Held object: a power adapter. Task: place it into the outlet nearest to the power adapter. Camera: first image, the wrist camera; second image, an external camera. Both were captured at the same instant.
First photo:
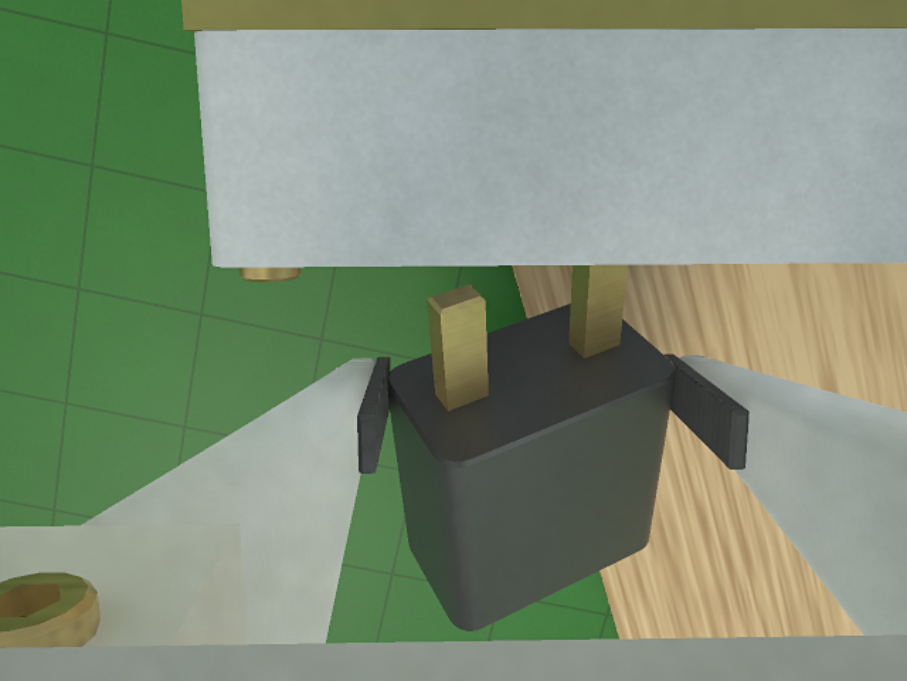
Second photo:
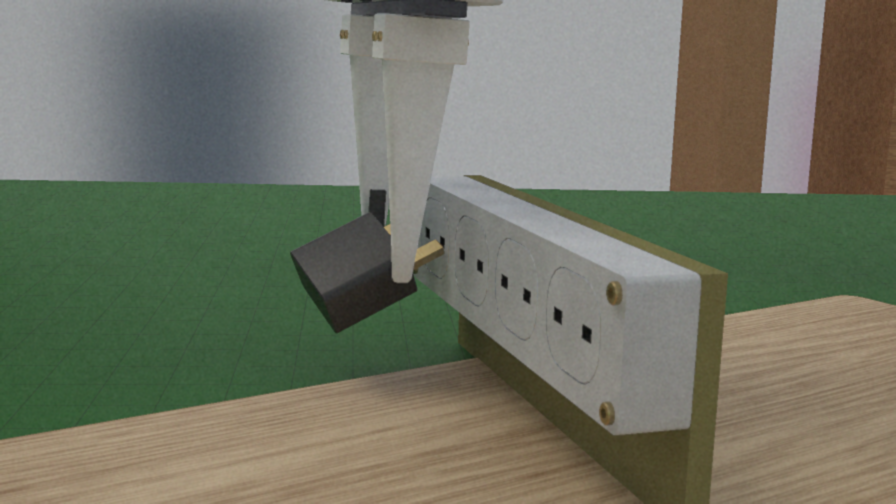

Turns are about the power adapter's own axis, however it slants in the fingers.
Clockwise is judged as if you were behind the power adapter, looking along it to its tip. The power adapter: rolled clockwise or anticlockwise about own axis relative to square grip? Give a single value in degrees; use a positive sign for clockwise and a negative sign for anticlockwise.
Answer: 26
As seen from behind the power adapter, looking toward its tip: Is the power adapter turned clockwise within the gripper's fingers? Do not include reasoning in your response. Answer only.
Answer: yes
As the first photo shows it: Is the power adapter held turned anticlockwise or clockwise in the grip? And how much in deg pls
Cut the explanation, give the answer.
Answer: 26 deg anticlockwise
